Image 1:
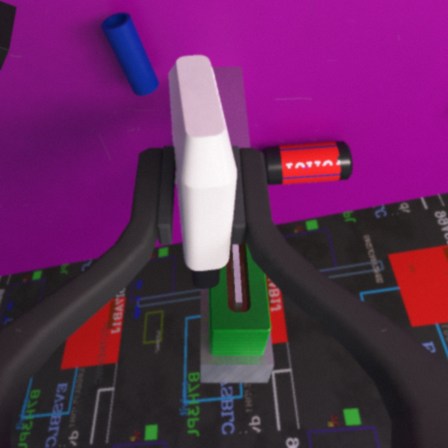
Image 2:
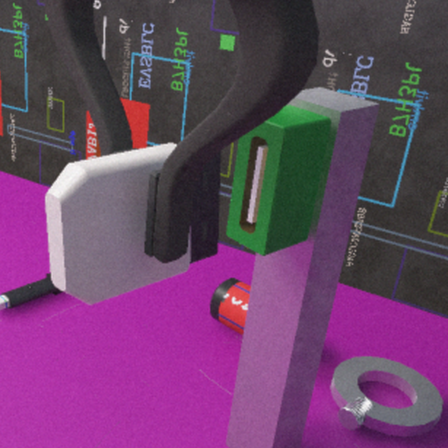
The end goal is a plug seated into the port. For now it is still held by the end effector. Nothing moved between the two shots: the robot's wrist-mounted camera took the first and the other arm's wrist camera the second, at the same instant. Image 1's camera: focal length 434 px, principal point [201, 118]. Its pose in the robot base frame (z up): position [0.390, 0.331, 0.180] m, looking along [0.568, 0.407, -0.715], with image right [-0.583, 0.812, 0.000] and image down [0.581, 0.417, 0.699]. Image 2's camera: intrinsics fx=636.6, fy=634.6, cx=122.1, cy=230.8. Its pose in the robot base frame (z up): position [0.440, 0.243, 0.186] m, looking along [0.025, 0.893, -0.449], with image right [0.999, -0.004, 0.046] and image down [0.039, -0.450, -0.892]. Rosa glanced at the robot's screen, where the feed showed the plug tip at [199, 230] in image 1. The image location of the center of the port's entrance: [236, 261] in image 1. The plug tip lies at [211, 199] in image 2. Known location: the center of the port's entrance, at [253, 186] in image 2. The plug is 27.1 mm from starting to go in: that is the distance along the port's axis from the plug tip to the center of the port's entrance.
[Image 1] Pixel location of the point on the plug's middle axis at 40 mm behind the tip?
[198, 109]
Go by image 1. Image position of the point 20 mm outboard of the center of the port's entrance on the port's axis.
[241, 224]
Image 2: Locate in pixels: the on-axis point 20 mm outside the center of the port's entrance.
[200, 200]
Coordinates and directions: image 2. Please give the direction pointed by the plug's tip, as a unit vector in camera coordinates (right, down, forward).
[0.81, -0.23, 0.54]
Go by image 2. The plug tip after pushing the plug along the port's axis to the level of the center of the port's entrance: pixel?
[286, 179]
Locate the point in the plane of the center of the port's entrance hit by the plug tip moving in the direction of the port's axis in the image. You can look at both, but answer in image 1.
[199, 281]
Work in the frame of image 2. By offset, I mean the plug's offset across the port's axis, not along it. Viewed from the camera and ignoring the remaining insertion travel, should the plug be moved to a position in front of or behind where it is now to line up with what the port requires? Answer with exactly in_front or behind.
behind
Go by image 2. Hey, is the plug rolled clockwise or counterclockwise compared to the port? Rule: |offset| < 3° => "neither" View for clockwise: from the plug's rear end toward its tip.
Counterclockwise
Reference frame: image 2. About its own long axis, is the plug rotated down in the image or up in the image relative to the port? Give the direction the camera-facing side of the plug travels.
Up
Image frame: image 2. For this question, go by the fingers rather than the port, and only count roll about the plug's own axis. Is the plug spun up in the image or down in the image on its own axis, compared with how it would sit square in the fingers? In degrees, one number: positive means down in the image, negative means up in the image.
-7
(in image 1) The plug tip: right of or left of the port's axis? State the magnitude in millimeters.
Left, 10 mm
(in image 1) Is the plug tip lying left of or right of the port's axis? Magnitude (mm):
Left, 10 mm
